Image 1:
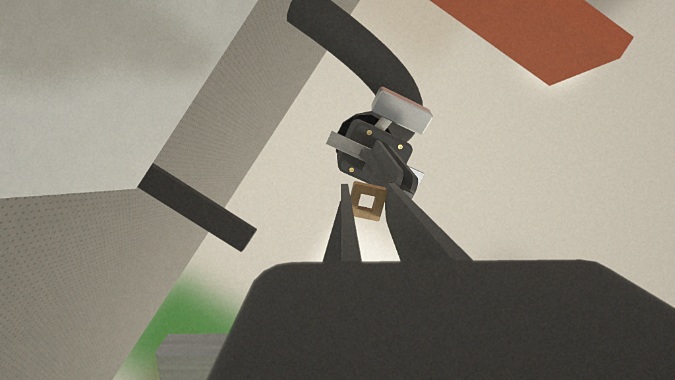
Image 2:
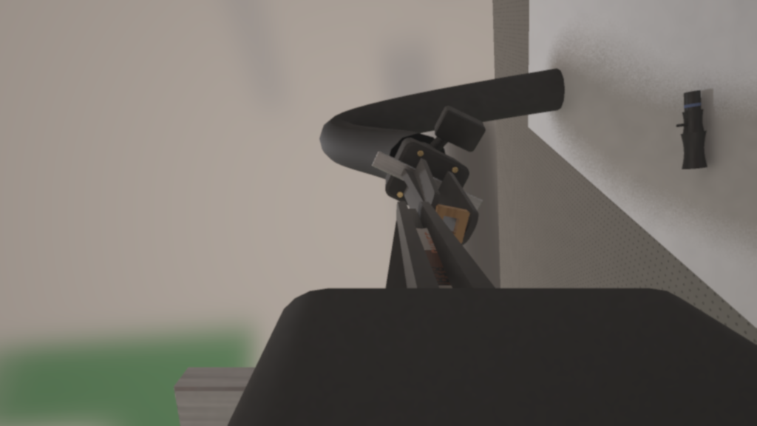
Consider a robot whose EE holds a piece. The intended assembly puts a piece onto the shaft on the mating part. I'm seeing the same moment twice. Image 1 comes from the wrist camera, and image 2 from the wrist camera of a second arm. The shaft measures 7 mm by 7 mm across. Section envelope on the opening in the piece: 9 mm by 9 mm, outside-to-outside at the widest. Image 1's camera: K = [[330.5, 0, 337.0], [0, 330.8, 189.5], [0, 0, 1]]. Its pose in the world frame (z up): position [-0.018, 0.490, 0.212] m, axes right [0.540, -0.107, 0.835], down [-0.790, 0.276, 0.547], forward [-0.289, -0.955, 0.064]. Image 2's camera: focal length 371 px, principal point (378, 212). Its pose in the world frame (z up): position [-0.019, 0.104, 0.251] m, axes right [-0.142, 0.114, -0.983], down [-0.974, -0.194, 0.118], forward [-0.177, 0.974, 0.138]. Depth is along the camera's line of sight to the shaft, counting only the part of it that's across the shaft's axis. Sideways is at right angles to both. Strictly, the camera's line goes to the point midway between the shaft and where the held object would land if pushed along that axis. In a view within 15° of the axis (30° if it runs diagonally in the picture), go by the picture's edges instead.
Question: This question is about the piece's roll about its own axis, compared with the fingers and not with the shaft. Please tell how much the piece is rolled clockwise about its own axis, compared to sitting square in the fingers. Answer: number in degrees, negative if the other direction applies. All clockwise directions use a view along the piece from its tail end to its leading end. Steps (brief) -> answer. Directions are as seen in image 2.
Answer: Across its leading end, its midline runs from (445, 240) to (453, 209)
Square in the fingers, that would run from (442, 239) to (457, 210)
So it's rolled about 13° clockwise
Answer: 13
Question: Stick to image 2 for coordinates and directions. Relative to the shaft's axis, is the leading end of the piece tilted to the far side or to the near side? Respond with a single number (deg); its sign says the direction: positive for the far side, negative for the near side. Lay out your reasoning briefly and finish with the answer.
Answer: Leading end at (449, 225)
10 mm back along its center line: (446, 220)
If it were straight, that would be at (446, 220)
The difference has a component of 0.5 px to the far side
At about 1.62 px/mm, that's 0.5 / 1.62 = 0.3 mm
Its tail end leans asin(0.3 / 10) = 2° that way, so its leading end points to the near side
Answer: -2
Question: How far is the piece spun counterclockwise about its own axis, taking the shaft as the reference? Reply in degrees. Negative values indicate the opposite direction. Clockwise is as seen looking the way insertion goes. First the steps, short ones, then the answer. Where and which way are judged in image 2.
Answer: Across its leading end, its midline runs from (445, 240) to (453, 209)
Matched to the shaft, that would run from (449, 241) to (450, 208)
So it's rolled about 12° counterclockwise
Answer: 12
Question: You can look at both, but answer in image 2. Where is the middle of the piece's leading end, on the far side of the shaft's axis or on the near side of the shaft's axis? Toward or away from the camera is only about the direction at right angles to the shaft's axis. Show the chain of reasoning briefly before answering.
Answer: Image 2: leading end at (449, 225), shaft at (409, 214)
Image 1: leading end at (366, 199), shaft at (406, 197)
Let g be the gap along the axis, d the offset away from image 2's camera, and s the offset to the right in image 2
s ≈ 17.5 mm
In image 2 it looks -11.9 mm out along the axis: 0.28 g - 0.95 d + 0.15 s = -11.9
In image 1 it looks -12.8 mm out along the axis: 0.36 g - 0.93 s = -12.8
Solving: g = 9.7 mm, d = 18.1 mm
Answer: far side
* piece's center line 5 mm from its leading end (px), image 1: (366, 202)
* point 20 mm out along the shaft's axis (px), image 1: (414, 207)
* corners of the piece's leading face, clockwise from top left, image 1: (353, 180), (386, 187), (377, 217), (346, 211)
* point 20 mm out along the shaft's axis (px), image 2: (406, 205)
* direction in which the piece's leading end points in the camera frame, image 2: [0.02, 0.22, -0.98]
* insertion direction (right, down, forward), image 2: [0.00, 0.26, -0.96]
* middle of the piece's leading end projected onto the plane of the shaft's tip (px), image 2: (453, 230)
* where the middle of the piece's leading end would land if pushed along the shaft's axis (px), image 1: (364, 194)
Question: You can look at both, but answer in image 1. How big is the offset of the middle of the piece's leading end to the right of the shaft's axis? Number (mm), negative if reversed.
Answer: -20.6
